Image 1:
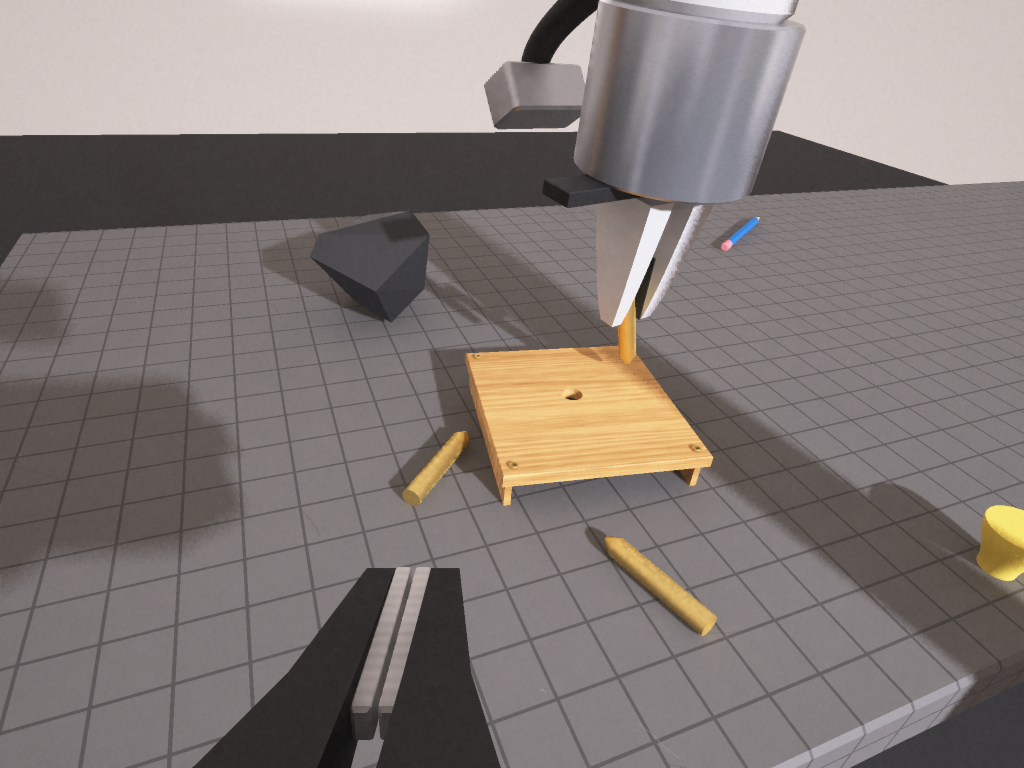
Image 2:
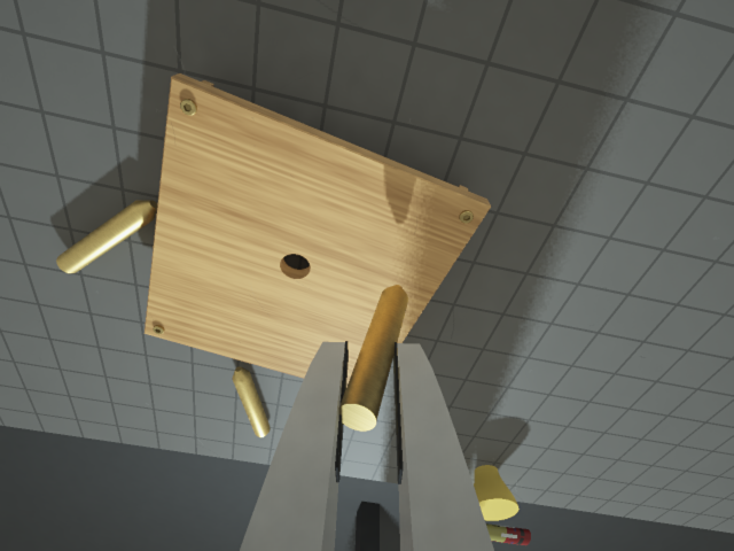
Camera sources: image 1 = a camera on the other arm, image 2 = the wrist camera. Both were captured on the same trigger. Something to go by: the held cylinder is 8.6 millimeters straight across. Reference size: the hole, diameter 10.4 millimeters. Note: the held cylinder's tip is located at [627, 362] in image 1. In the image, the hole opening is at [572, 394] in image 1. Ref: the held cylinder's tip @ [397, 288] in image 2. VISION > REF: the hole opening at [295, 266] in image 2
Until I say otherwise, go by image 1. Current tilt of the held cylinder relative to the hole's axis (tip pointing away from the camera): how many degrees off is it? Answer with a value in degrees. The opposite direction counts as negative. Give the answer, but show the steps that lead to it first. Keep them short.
If it were straight, the held cylinder would be seen about 60° from end-on
It's seen about 53° from end-on
Its tail end leans 60 - 53 = 7° towards the camera, so its tip points away from the camera
Answer: 7

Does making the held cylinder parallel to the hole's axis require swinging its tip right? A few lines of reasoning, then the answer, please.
Tip at [627, 362]
20 mm back along its center line: [626, 329]
If it were straight, that would be at [634, 327]
The difference has a component of 7.7 px left
At about 2.06 px/mm, that's 7.7 / 2.06 = 3.7 mm
Its tail end leans asin(3.7 / 20) = 11° that way, so its tip points right
Answer: no

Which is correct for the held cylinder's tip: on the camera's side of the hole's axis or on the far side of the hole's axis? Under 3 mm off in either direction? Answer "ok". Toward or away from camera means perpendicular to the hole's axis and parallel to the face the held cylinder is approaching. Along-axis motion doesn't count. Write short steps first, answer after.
Image 1: tip at [627, 362], hole at [572, 394]
Image 2: tip at [397, 288], hole at [295, 266]
Let g be the gap along the axis, d the offset away from image 1's camera, and s the offset to the right in image 1
s ≈ 24.4 mm
In image 1 it looks 20.4 mm out along the axis: 0.83 g + 0.55 d - 0.03 s = 20.4
In image 2 it looks -2.4 mm out along the axis: 0.59 g - 0.71 d + 0.37 s = -2.4
Solving: g = 9.5 mm, d = 24.0 mm
Answer: far side
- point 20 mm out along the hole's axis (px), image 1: [577, 359]
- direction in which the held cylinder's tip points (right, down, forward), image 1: [0.14, 0.78, 0.61]
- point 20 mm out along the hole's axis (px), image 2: [283, 305]
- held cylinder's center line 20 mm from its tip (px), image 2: [384, 329]
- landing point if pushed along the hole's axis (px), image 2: [396, 271]
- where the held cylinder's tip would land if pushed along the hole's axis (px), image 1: [624, 377]
